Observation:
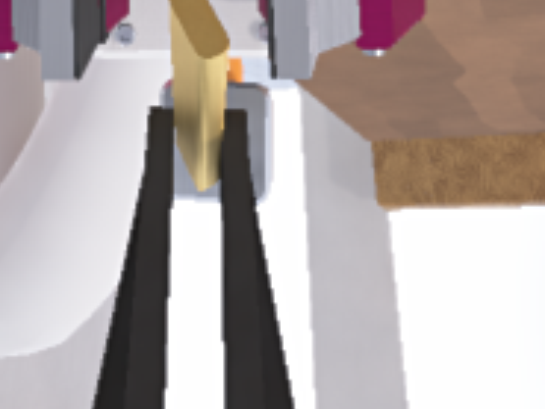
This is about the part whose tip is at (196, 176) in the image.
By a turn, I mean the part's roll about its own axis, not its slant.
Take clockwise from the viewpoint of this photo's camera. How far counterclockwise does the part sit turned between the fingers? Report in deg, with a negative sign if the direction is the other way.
28
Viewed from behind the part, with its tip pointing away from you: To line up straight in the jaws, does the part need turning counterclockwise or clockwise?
Clockwise
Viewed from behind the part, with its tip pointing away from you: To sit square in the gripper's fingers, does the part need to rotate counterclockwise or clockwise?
Clockwise
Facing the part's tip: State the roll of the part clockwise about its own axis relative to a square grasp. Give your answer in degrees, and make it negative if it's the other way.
28
